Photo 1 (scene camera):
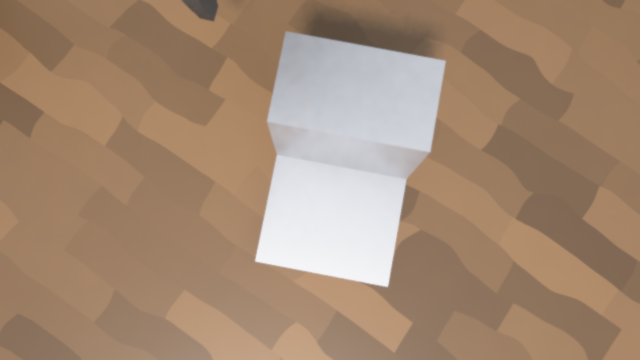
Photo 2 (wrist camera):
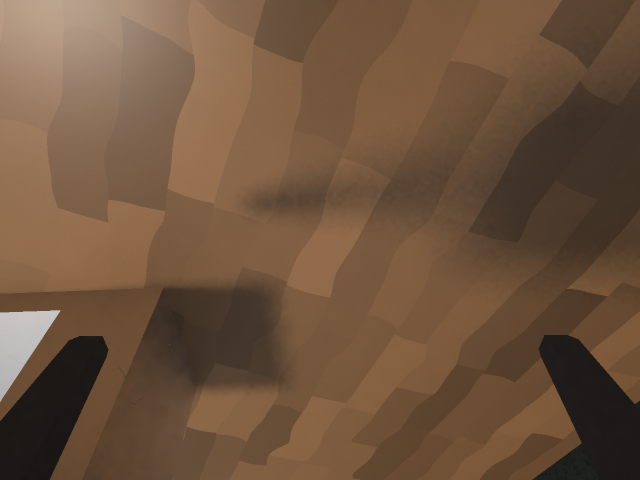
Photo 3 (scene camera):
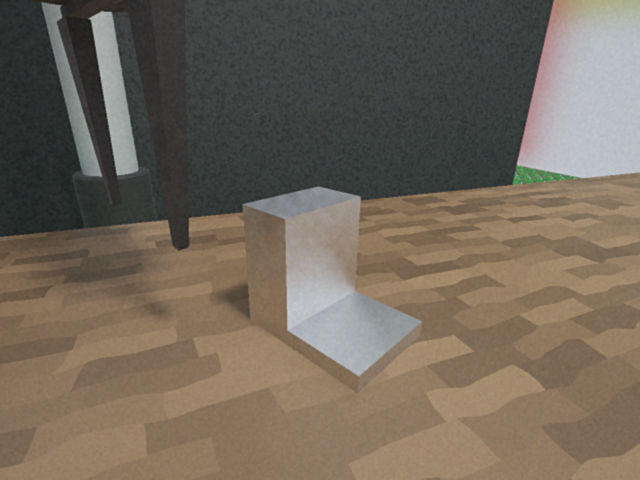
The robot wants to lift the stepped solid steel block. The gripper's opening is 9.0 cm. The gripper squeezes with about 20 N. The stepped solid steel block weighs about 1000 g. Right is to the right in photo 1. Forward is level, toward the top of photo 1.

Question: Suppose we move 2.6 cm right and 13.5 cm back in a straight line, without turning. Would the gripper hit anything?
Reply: Yes.
